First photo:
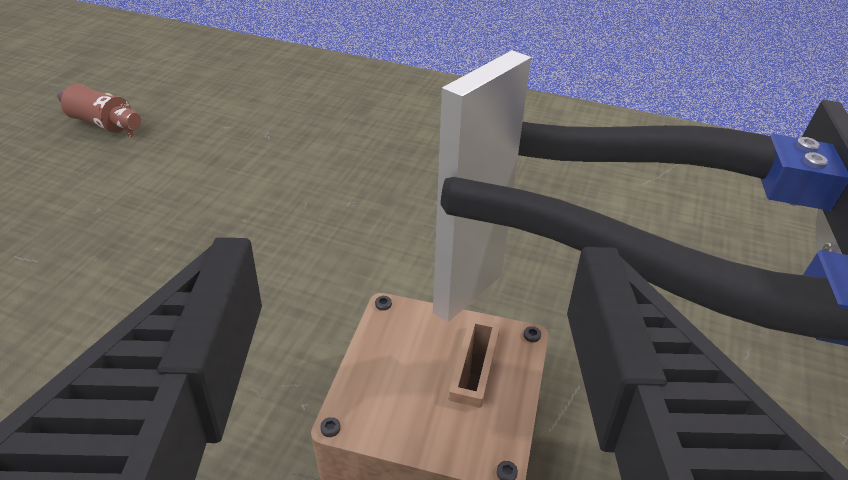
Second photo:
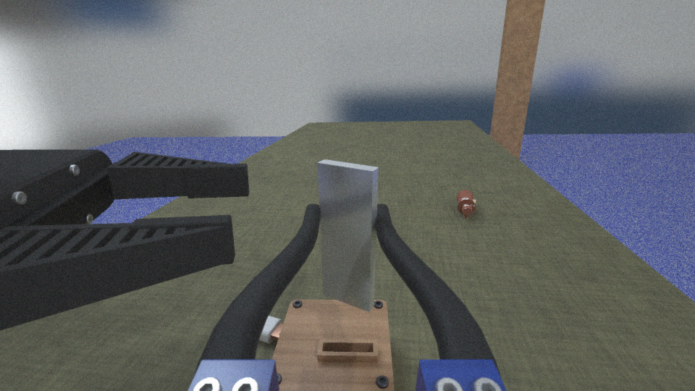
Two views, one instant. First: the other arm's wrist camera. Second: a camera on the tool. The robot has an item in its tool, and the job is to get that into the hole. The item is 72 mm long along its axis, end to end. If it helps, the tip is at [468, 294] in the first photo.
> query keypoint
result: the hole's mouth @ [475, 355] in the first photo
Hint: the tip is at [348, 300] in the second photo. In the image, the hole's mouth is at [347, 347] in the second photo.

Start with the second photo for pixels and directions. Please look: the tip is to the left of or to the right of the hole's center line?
right
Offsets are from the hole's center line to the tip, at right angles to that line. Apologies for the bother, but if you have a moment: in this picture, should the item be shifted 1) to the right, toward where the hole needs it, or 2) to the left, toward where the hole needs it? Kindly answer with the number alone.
2
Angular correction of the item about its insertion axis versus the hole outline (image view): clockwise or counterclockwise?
counterclockwise
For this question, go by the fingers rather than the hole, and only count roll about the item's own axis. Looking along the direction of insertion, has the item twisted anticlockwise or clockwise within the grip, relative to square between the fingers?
clockwise
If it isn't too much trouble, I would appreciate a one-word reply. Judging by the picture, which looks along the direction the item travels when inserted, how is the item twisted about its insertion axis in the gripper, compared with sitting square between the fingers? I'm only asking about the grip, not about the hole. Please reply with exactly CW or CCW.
CW
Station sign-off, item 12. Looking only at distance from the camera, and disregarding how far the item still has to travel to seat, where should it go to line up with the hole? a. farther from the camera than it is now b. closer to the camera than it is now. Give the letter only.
b
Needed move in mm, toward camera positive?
4.2 mm
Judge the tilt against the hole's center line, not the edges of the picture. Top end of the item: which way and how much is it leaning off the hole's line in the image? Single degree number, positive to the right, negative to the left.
2°
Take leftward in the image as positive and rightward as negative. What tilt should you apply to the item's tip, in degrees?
-2°
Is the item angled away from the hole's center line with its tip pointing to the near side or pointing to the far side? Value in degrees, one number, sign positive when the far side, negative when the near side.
0
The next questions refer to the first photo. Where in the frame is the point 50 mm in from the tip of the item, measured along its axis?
[481, 153]
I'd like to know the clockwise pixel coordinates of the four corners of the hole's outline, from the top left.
[475, 323], [492, 327], [476, 391], [457, 387]
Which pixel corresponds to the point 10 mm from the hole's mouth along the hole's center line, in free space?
[477, 336]
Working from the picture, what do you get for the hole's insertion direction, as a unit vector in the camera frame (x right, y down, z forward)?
[-0.01, 0.74, 0.67]
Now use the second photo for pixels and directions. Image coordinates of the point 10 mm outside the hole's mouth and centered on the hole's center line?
[347, 332]
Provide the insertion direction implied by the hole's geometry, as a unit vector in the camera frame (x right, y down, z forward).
[0.04, 0.93, 0.37]
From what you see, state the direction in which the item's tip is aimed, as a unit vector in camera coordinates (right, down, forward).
[0.01, 0.93, 0.37]
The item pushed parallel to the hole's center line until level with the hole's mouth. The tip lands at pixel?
[350, 340]
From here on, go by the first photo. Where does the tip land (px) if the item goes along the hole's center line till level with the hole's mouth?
[463, 350]
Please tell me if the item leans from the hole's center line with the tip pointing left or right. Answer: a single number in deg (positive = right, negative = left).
0
